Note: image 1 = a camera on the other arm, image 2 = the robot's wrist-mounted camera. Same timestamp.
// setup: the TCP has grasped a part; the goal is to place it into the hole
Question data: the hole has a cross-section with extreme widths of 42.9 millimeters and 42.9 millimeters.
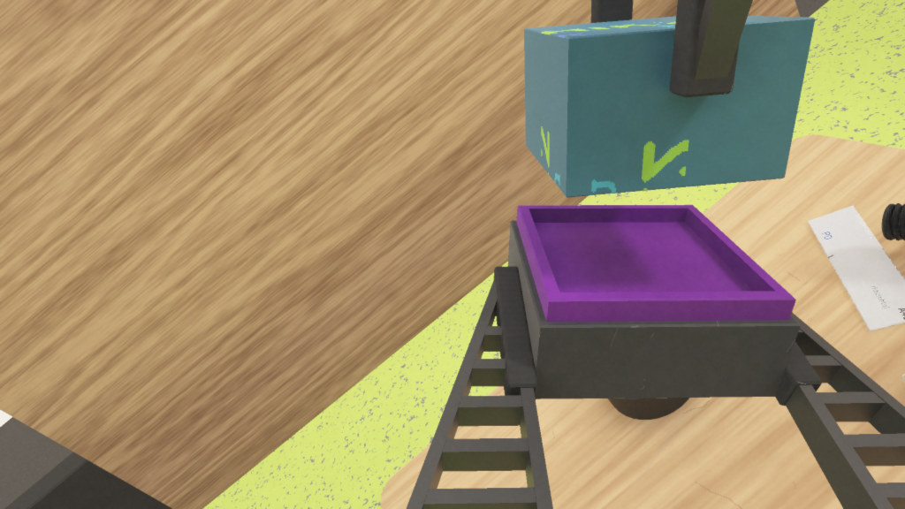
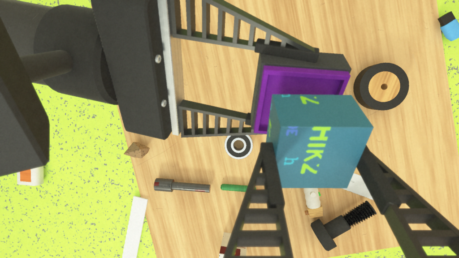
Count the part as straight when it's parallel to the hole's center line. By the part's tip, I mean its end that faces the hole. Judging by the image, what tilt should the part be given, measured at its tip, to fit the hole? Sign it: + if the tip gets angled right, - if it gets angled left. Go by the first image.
-5°
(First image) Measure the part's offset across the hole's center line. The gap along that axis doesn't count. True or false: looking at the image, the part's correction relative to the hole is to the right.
True
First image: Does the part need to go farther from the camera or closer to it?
Farther from the camera, by 1.0 mm.
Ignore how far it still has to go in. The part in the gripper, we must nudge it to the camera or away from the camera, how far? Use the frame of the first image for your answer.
Away from the camera, 1.0 mm.
